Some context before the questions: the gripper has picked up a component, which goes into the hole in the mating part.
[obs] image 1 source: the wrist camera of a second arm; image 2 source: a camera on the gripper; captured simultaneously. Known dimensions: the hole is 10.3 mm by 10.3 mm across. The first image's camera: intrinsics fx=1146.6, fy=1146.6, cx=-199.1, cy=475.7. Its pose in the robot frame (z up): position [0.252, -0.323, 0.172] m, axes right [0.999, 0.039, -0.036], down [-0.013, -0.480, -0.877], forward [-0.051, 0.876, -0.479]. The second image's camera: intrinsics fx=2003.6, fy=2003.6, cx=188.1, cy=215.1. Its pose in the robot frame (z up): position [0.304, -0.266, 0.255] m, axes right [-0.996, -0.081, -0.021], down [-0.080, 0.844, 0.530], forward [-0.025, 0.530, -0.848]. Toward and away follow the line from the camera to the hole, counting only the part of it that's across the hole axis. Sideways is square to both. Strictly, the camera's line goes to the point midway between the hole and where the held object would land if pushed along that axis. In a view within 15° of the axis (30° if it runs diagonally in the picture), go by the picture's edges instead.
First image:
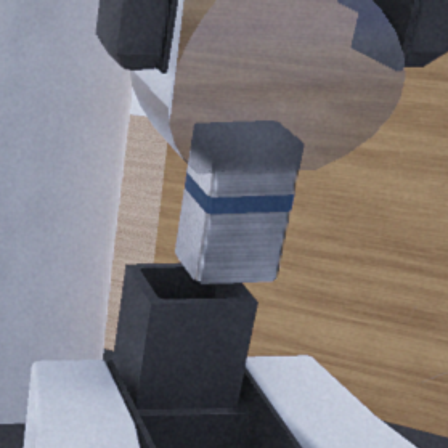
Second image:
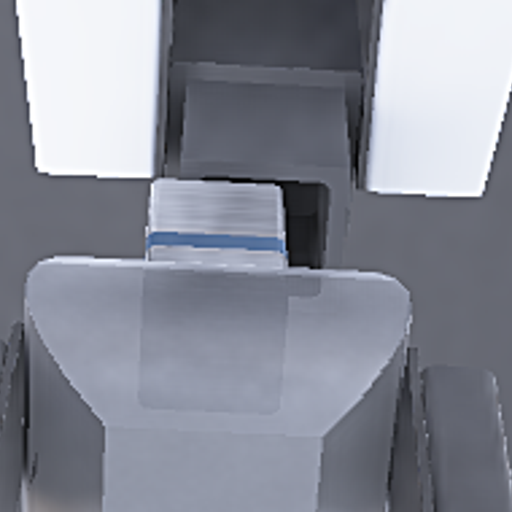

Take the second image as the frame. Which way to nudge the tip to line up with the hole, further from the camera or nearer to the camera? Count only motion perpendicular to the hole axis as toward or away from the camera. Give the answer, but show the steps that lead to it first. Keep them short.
The second image: tip at (213, 237), hole at (260, 237)
The first image: tip at (224, 267), hole at (189, 282)
Let g be the gap along the axis, d the offset away from the second image's camera, and s the offset to the right in the second image
s ≈ -3.6 mm
In the second image it looks 0.0 mm out along the axis: 0.48 g + 0.87 d + 0.02 s = 0.0
In the first image it looks 2.3 mm out along the axis: 0.93 g + 0.35 d - 0.14 s = 2.3
Solving: g = 2.4 mm, d = -1.2 mm
So: Further
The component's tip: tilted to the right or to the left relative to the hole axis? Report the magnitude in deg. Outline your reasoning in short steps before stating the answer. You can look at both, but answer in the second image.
Tip at (213, 237)
30 mm back along its center line: (210, 461)
If it were straight, that would be at (203, 464)
The difference has a component of 7.0 px to the right
At about 15.67 px/mm, that's 7.0 / 15.67 = 0.4 mm
Its back end leans asin(0.4 / 30) = 1° that way, so its tip points to the left
So: Left, 1°
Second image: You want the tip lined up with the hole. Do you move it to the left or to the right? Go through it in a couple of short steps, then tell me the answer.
Tip at (213, 237), hole at (260, 237)
Gap along the axis ≈ 2.4 mm
Pushed straight in, it lands at (214, 222)
Its miss has a component of 46.1 px to the left
Scale that way ≈ 12.79 px/mm
Offset = 46.1 / 12.79 = 3.6 mm
So: Right
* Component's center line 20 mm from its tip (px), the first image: (252, 105)
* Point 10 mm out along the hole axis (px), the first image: (202, 205)
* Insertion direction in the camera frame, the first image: [0.02, 0.85, 0.53]
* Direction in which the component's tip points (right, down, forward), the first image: [0.04, 0.84, 0.54]
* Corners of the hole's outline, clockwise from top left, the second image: (197, 175), (331, 183), (321, 298), (191, 290)
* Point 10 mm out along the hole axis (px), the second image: (260, 303)
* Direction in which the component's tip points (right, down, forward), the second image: [0.02, -0.47, 0.88]
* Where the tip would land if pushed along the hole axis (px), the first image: (221, 285)
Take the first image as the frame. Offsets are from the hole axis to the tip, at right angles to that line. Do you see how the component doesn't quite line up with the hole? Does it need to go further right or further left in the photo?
It needs to go further left.
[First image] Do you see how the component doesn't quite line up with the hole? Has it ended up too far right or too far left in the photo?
It's ended up too far right.
